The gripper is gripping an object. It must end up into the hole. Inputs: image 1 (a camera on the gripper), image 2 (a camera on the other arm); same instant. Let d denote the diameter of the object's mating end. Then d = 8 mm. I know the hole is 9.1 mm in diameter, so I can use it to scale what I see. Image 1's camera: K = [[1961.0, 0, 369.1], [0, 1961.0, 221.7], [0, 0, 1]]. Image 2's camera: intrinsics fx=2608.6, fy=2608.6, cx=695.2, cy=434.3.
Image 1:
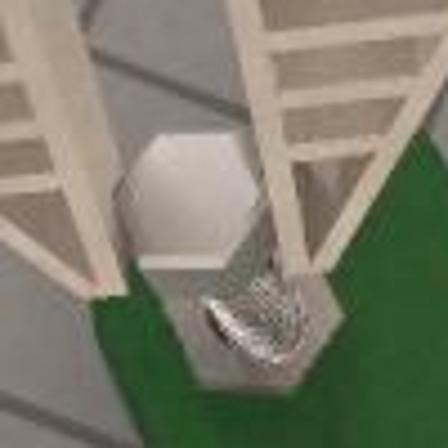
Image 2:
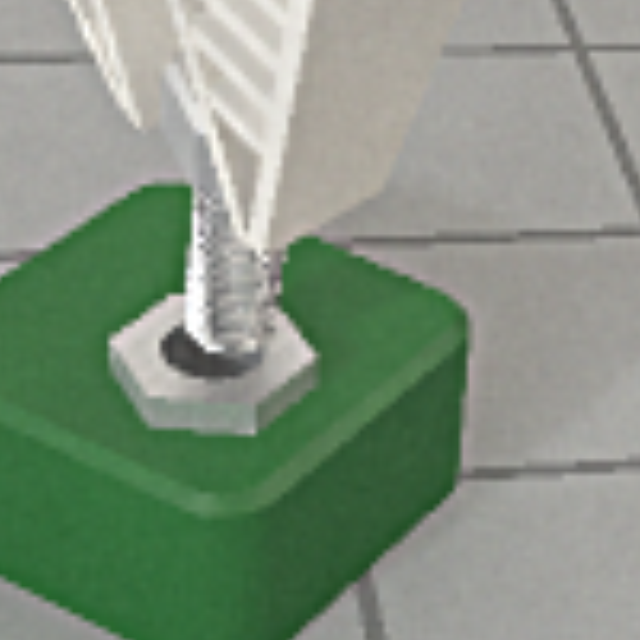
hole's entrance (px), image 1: [253, 307]
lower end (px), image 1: [269, 327]
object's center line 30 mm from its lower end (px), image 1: [187, 196]
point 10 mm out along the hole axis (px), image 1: [257, 274]
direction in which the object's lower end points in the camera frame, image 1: [0.18, 0.41, 0.90]
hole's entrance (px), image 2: [213, 348]
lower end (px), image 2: [229, 321]
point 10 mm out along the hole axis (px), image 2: [214, 251]
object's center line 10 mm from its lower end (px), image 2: [237, 246]
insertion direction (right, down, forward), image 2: [-0.12, 0.79, 0.60]
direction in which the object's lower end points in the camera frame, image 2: [-0.21, 0.59, 0.78]
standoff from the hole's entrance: 1.1 mm
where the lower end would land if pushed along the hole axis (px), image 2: [229, 332]
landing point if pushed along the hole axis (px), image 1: [269, 330]
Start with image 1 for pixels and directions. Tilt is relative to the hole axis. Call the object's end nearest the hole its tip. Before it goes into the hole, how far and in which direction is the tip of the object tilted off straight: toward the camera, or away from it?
3° toward the camera
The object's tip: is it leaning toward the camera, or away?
toward
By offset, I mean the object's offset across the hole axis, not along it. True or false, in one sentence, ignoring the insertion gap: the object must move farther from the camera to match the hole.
True, it must move farther from the camera.
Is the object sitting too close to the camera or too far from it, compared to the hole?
Too close
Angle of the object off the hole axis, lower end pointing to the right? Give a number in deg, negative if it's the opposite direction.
16
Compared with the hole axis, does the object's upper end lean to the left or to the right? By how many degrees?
left, 16 deg
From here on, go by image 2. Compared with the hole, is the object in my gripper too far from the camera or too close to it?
It's too far from the camera.
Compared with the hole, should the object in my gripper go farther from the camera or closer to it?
It should go closer to the camera.
